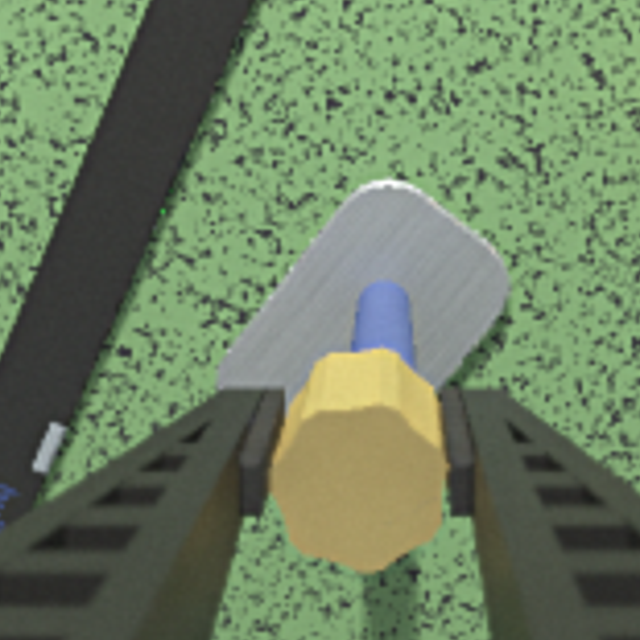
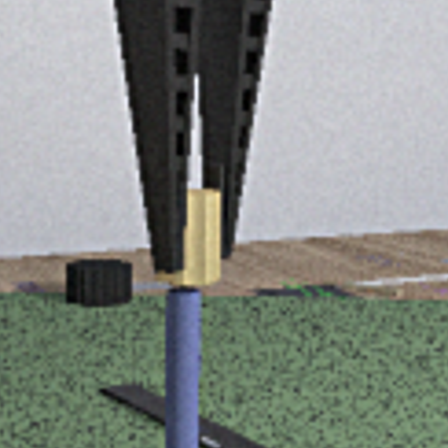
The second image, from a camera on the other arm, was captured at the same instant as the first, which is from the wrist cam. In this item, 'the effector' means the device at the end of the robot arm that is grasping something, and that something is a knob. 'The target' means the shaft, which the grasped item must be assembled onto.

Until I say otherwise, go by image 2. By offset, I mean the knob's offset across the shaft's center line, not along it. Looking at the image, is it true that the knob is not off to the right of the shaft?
No
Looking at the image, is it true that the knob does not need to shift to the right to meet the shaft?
Yes
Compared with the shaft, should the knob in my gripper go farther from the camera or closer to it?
It should go closer to the camera.
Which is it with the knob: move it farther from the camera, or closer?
Move it closer to the camera, 1.6 mm.
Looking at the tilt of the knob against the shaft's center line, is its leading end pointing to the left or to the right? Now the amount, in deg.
0.0°
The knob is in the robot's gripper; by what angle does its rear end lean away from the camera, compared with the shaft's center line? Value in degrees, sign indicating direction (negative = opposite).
0.0
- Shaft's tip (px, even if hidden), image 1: (380, 411)
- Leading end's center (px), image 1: (364, 418)
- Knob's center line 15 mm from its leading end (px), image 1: (361, 460)
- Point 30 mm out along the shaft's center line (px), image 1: (378, 504)
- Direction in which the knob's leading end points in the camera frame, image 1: [0.00, -0.18, 0.98]
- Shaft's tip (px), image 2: (183, 290)
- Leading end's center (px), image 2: (186, 279)
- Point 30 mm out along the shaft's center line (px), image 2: (184, 174)
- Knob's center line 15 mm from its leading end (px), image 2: (187, 222)
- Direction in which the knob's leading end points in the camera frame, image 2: [0.00, 0.98, 0.17]
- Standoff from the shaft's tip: 2.4 mm
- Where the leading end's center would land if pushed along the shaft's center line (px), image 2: (186, 289)
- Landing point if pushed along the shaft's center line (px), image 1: (365, 412)
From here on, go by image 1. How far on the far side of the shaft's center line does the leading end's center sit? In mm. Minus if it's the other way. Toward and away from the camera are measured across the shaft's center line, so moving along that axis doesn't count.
0.1
